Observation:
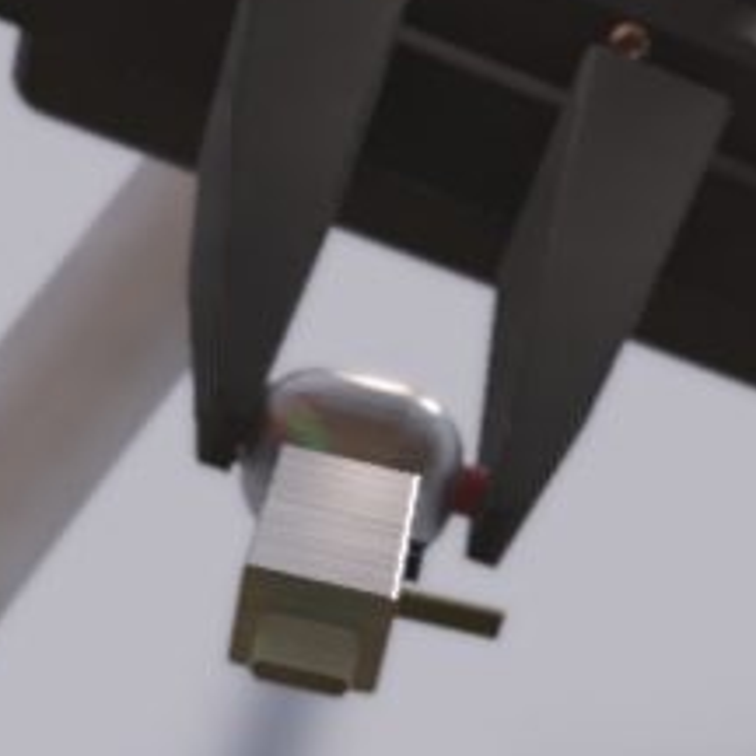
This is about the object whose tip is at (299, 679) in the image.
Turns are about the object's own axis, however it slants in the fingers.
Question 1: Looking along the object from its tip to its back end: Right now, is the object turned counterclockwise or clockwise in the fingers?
Counterclockwise
